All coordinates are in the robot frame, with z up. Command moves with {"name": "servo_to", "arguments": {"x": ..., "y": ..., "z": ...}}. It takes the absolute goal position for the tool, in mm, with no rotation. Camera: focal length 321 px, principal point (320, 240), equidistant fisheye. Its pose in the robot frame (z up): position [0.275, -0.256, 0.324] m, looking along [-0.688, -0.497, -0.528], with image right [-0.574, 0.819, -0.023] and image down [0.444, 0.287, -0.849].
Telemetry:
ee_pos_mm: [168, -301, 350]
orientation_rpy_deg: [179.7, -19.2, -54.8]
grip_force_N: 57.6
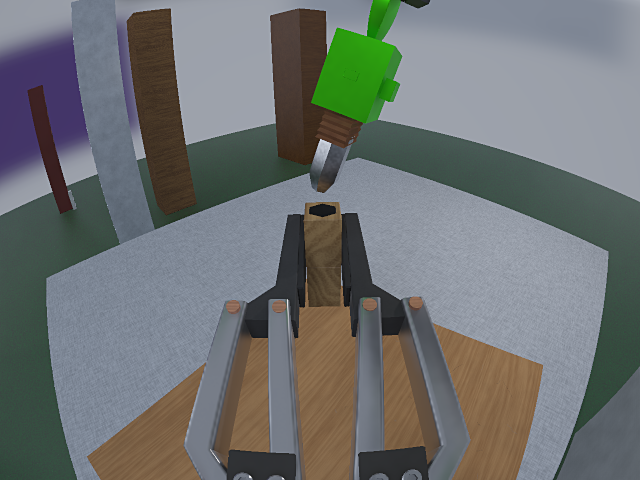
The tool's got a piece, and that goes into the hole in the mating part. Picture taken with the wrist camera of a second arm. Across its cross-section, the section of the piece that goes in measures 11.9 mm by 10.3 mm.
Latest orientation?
[179.7, -19.2, -54.8]
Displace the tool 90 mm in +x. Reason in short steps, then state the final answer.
Now at [168, -301, 350]
Move by [90, 0, 0]
x: 168 + 90 = 258
y: -301 + 0 = -301
z: 350 + 0 = 350
=> {"name": "servo_to", "arguments": {"x": 258, "y": -301, "z": 350}}
